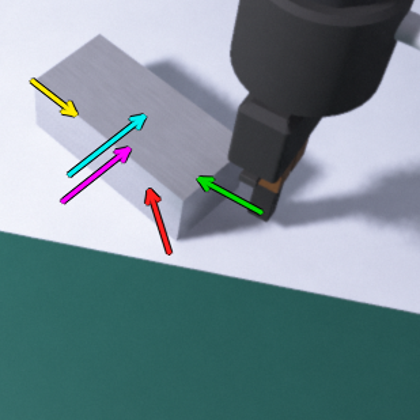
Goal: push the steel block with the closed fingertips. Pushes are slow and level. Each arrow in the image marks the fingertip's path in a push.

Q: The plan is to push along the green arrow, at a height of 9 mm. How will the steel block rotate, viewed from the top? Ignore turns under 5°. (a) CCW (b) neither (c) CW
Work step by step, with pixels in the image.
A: The push goes from (260, 212) to (200, 179).
In the image, it goes mostly left.
The center of mass is at (136, 134). Projected to the push's height, it's at (135, 146).
The push's line passes through the center of mass.
Pushing left, through the center of mass, slides it with almost no turn.
Answer: b
